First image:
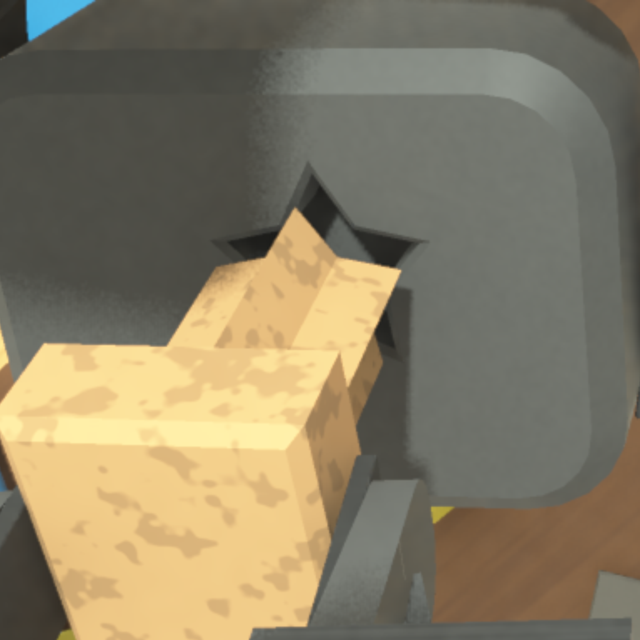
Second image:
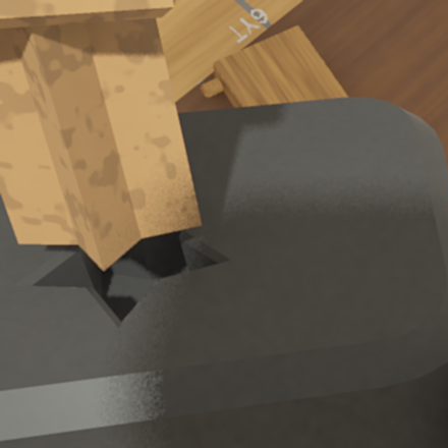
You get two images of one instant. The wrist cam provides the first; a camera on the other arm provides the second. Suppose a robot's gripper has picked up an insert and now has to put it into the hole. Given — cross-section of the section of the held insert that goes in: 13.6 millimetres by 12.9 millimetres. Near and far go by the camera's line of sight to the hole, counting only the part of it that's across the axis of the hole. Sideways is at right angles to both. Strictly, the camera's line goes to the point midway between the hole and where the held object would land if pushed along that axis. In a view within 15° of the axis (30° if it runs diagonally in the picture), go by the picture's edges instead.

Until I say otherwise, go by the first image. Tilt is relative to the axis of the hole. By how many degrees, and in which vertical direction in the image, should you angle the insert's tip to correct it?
8° down
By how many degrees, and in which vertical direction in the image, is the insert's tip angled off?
8° up
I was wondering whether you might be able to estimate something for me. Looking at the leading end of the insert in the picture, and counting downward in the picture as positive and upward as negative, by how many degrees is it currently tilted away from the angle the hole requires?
-8°
